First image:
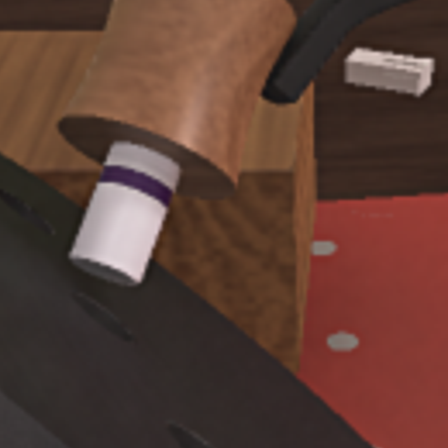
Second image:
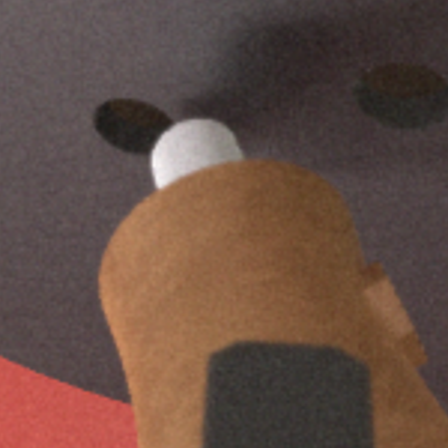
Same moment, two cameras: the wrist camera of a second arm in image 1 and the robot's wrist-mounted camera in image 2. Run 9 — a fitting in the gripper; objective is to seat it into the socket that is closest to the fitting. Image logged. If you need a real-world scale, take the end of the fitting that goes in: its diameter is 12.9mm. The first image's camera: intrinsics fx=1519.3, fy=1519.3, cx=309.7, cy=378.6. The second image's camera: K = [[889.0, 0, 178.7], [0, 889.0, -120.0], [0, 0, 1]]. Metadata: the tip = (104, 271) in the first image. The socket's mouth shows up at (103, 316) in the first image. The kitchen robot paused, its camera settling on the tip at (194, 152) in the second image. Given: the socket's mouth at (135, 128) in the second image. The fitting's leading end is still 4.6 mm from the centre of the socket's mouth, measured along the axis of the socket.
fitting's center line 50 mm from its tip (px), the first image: (200, 17)
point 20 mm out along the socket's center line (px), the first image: (176, 224)
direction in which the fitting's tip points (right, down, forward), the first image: [-0.32, 0.93, -0.18]
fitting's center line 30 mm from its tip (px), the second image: (247, 320)
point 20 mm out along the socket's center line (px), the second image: (98, 243)
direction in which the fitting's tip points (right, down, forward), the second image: [-0.20, -0.38, 0.90]
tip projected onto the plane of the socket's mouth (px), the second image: (200, 128)
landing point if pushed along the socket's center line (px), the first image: (88, 291)
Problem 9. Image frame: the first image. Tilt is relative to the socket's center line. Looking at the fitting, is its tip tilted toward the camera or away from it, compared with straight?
toward
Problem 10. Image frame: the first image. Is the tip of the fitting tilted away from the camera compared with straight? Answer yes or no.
no
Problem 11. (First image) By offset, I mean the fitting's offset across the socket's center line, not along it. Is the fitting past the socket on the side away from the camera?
Yes
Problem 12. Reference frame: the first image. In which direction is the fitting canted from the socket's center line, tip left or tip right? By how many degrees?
right, 17°
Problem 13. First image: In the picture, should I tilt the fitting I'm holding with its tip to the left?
Yes
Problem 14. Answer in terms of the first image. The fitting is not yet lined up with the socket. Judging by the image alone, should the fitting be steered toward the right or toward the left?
Toward the right
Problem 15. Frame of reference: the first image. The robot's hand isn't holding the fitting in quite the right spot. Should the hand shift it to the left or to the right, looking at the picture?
It should shift it to the right.
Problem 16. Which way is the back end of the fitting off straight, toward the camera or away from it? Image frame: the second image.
Toward the camera, by 19°.
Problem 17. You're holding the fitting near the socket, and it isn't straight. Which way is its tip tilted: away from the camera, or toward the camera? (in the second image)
away
